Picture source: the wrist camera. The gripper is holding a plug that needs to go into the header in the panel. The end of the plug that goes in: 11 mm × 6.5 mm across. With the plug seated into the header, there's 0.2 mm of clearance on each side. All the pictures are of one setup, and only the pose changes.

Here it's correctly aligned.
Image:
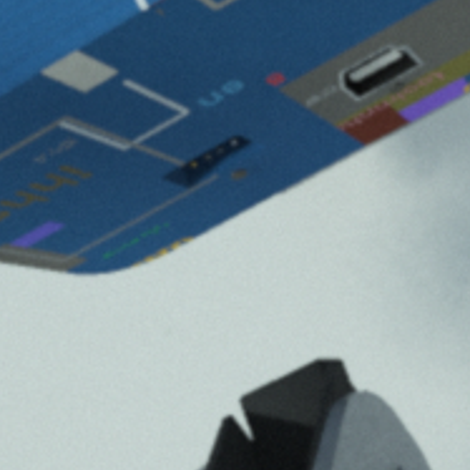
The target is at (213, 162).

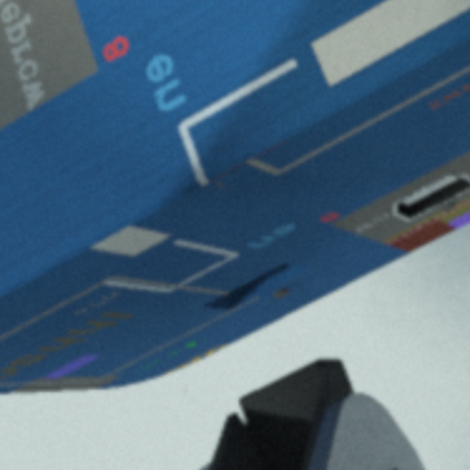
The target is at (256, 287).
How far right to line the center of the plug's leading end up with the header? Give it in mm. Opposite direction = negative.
-0.1
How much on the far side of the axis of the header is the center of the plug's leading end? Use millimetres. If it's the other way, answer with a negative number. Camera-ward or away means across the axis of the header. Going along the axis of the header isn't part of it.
0.0
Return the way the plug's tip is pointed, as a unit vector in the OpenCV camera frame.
[-0.39, -0.87, 0.30]

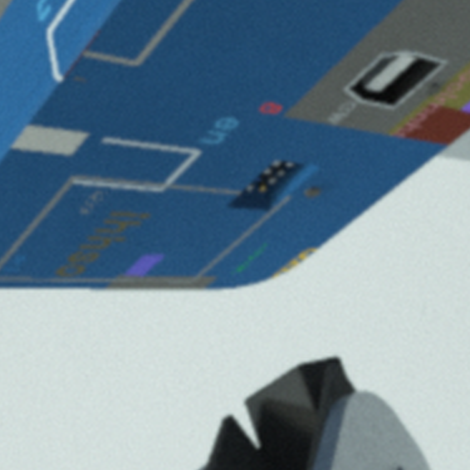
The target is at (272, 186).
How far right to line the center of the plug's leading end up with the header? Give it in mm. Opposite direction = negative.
3.7
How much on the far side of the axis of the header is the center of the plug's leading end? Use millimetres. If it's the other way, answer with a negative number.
0.8
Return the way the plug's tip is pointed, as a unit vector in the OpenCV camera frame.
[-0.39, -0.87, 0.32]

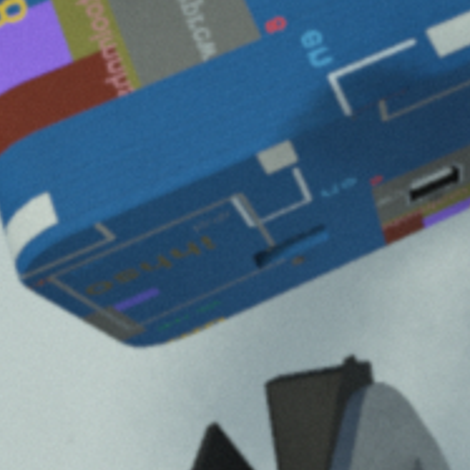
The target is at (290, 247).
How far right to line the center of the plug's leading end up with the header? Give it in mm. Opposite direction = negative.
2.8
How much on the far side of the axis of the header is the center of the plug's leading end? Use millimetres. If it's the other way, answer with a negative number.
-26.8
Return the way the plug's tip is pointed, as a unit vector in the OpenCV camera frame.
[-0.17, -0.98, 0.11]

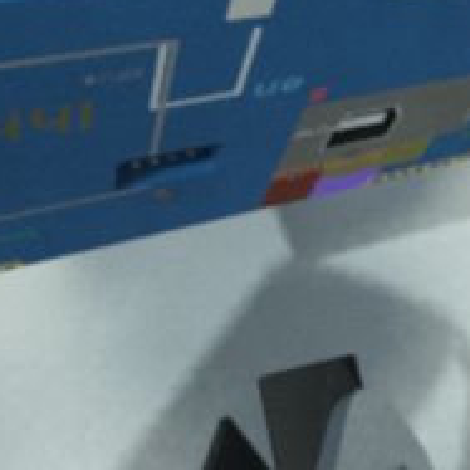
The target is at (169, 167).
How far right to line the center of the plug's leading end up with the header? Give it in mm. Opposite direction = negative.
-6.7
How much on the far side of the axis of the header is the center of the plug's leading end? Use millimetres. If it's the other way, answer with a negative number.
11.4
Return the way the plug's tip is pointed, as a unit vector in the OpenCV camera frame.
[-0.26, -0.91, 0.33]

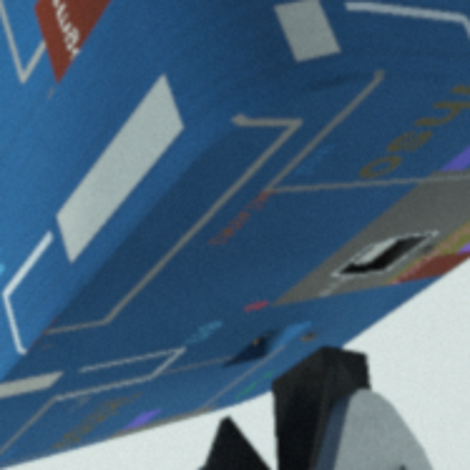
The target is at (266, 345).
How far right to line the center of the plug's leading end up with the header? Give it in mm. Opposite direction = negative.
-4.8
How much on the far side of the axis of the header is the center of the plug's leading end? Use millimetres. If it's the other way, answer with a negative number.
-1.0
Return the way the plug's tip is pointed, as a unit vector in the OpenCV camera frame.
[-0.16, -0.82, 0.55]

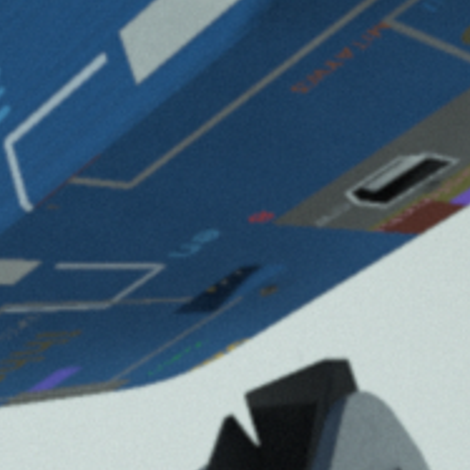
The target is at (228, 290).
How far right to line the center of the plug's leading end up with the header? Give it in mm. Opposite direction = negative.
-3.7
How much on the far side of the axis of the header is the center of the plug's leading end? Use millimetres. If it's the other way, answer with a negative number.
9.7
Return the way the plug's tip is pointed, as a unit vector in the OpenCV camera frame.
[-0.35, -0.89, 0.29]

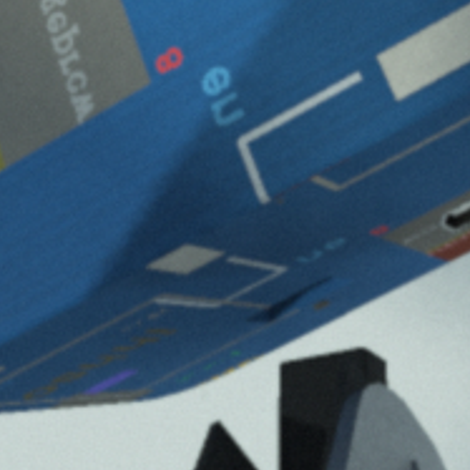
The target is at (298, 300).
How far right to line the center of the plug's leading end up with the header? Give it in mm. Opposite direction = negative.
-1.2
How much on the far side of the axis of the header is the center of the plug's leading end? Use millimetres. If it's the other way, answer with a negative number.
3.1
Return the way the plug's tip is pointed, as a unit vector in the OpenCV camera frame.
[-0.07, -0.88, 0.48]
